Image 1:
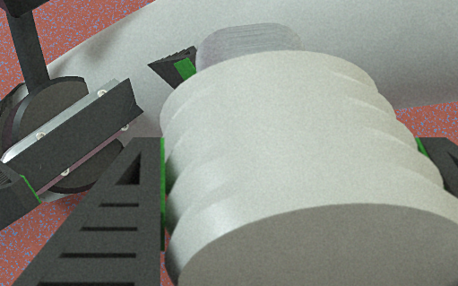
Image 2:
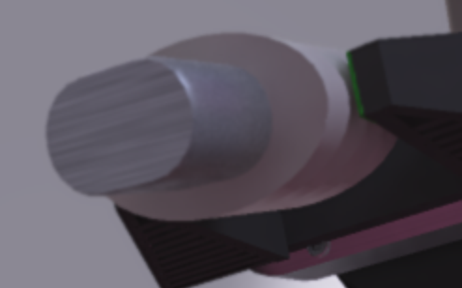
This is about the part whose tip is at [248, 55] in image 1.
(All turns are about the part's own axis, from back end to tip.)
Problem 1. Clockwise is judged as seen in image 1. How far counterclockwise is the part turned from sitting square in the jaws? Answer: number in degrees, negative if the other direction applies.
7

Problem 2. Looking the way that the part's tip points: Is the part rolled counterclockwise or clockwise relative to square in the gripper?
counterclockwise

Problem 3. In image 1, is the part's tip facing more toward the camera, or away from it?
away

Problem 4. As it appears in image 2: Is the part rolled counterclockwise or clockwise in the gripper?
clockwise
